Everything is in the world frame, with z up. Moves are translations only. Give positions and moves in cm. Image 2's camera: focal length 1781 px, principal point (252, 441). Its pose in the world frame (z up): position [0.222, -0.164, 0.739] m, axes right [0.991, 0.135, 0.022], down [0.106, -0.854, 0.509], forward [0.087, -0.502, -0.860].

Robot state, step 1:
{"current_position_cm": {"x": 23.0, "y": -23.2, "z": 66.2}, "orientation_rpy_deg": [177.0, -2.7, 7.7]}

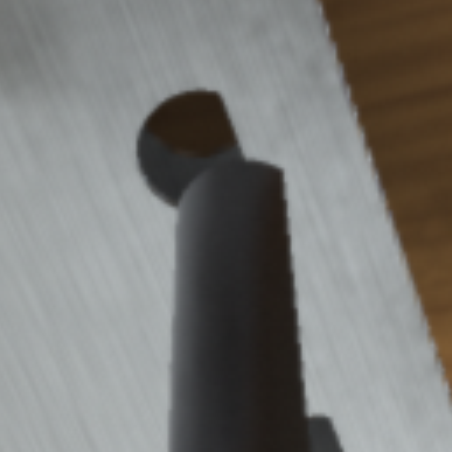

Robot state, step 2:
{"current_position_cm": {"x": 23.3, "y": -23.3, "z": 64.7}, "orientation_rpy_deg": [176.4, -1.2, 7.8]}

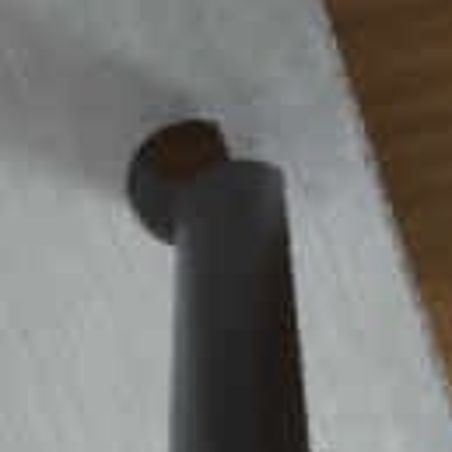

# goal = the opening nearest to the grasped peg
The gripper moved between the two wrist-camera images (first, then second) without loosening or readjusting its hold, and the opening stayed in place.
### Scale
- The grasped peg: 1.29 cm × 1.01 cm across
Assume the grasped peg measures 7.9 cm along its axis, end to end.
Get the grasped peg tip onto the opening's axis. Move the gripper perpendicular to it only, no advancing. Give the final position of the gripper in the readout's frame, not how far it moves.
{"x": 22.8, "y": -23.3, "z": 64.7}

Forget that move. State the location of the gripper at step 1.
{"x": 23.0, "y": -23.2, "z": 66.2}
